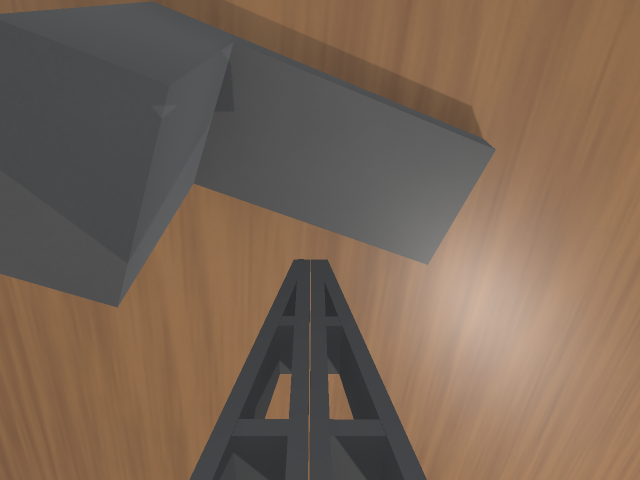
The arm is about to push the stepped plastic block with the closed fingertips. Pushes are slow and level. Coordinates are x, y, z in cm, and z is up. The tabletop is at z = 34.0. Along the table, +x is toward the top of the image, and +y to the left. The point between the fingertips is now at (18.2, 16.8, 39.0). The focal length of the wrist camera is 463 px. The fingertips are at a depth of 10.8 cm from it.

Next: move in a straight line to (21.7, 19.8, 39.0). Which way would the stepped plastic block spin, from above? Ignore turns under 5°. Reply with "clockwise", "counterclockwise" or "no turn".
no turn

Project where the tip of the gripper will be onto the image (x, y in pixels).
(154, 131)

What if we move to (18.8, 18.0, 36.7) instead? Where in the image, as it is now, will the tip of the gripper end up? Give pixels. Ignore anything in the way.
(266, 212)

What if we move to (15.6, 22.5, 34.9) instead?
(140, 276)

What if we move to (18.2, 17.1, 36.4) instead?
(300, 229)

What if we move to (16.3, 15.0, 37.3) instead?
(373, 302)
